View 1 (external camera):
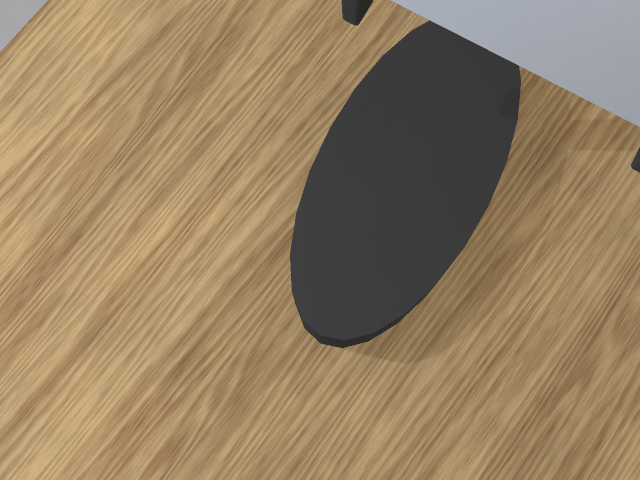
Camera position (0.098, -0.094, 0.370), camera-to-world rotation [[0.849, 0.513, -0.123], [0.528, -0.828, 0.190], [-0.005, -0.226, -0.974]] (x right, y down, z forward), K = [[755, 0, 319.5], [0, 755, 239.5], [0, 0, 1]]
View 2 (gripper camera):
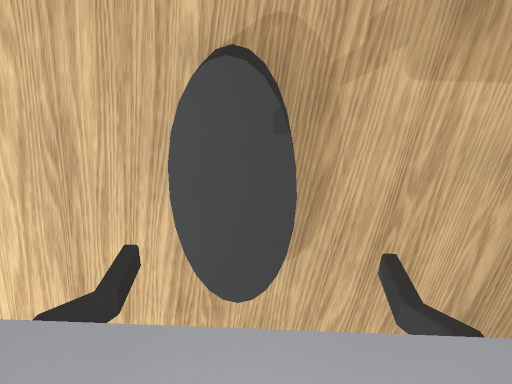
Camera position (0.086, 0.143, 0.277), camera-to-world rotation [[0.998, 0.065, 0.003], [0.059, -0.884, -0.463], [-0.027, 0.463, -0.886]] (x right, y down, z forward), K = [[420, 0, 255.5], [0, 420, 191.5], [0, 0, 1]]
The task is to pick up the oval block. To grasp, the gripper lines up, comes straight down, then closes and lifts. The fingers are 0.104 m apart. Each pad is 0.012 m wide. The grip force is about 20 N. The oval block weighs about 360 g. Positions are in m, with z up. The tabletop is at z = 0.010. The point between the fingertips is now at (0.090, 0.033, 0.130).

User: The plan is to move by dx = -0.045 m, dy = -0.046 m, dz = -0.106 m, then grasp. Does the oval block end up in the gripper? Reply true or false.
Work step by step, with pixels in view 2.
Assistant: Open fingertips: (121, 216) and (268, 221)
Their height above the table: 0.014 m
Way in: a finger hits the oval block at (269, 248).
Answer: false

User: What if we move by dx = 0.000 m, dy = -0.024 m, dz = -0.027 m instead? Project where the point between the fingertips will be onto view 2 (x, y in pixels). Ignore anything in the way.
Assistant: (257, 266)
